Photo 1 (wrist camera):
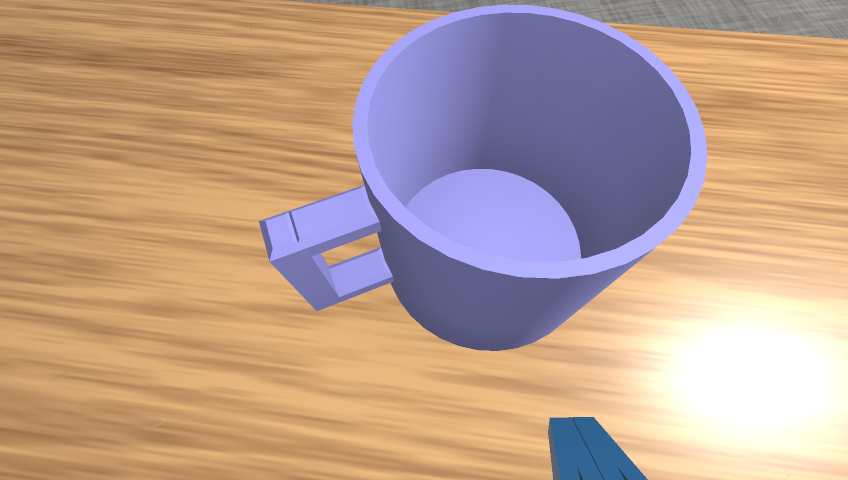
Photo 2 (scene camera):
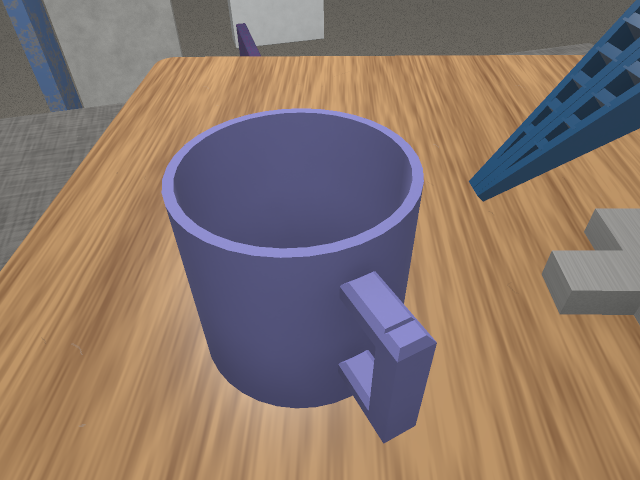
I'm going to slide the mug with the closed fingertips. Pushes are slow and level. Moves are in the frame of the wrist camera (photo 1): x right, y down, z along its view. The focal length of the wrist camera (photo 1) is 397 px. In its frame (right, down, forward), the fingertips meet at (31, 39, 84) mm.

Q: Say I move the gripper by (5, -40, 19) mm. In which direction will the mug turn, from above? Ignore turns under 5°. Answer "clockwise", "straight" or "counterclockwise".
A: counterclockwise

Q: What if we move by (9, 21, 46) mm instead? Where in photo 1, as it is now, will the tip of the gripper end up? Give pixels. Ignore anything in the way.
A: (546, 424)
